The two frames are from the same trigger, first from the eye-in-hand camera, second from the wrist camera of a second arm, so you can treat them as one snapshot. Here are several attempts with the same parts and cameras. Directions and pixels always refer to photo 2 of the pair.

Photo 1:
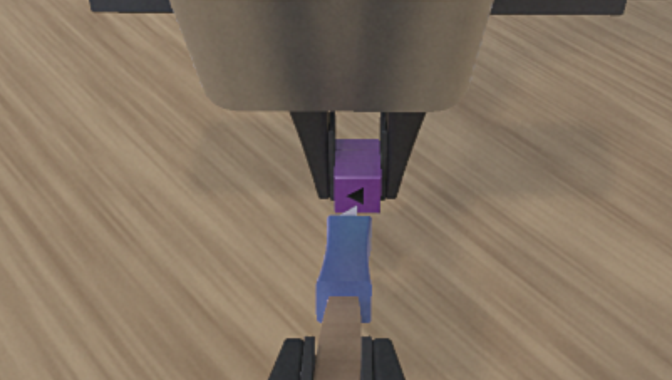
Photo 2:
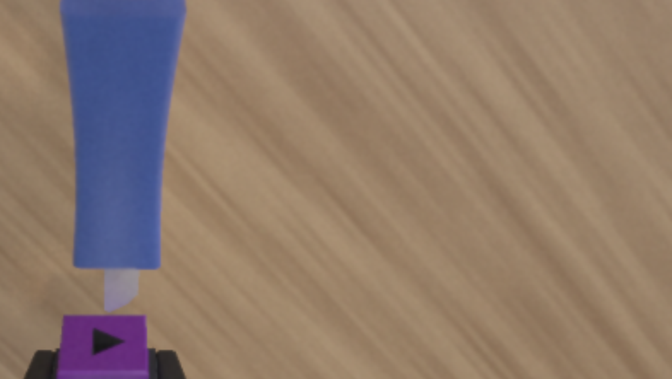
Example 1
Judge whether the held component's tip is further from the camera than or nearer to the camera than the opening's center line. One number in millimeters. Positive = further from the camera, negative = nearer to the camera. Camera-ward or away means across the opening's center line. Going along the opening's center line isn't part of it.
1

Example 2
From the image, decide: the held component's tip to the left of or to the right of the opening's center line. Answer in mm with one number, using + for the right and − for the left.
2

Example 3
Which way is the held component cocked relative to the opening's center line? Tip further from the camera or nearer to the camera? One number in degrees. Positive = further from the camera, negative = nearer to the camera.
13

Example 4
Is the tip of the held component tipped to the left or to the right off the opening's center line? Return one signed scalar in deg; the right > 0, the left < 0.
-1

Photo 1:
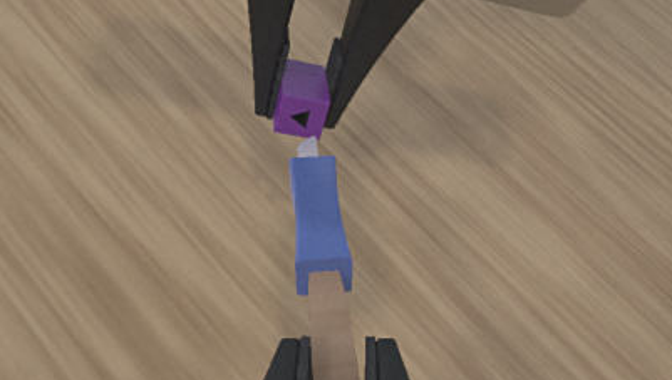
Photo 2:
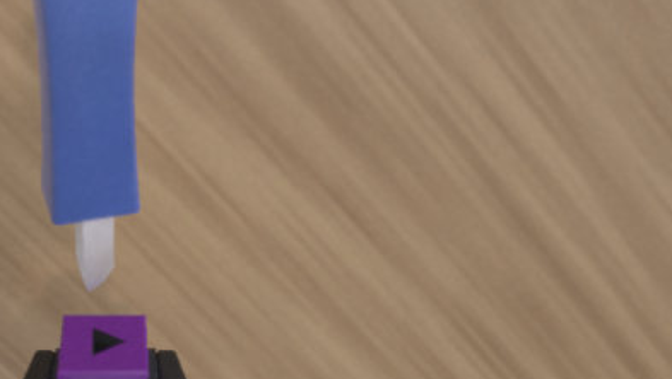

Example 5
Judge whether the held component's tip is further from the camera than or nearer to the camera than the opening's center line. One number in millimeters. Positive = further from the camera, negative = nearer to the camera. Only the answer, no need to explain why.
0

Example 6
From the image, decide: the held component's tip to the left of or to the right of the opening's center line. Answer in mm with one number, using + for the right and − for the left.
-1

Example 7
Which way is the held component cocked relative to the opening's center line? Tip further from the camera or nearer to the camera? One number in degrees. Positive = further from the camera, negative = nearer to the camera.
0

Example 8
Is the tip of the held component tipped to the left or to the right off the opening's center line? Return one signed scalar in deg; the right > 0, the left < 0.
0

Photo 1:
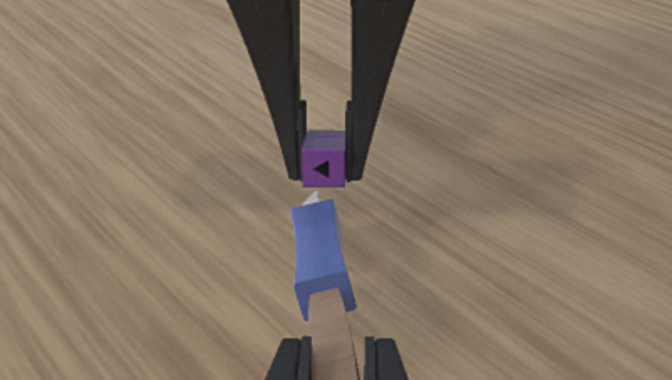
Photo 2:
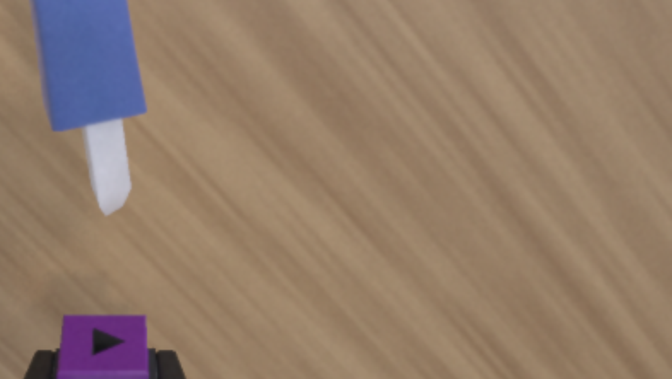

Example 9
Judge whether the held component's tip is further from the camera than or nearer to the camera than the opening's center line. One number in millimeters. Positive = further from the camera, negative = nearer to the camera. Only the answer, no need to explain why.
0

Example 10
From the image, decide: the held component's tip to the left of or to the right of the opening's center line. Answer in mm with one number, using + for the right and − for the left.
1

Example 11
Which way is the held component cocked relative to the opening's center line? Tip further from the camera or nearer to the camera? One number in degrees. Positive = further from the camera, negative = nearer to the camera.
-3

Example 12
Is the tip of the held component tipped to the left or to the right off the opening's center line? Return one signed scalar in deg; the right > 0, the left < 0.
7
